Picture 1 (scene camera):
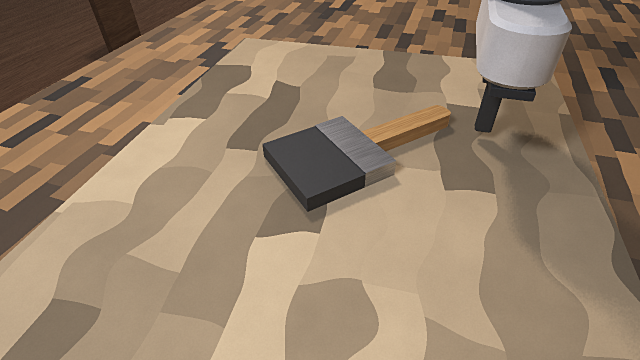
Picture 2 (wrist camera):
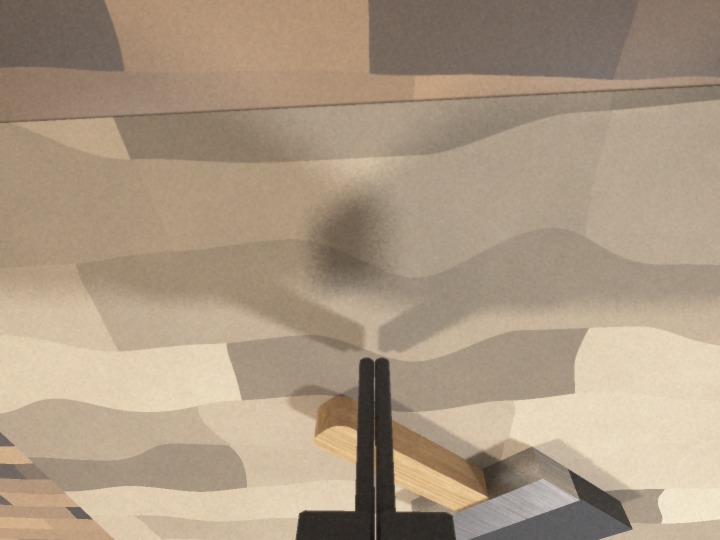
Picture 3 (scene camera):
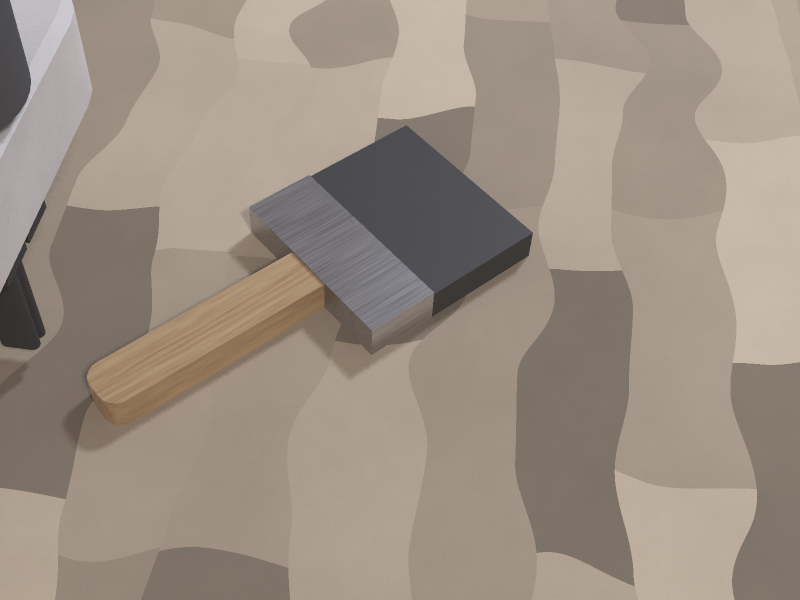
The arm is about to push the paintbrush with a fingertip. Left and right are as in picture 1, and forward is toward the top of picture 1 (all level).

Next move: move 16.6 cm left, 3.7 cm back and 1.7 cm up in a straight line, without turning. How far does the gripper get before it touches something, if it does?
All the way
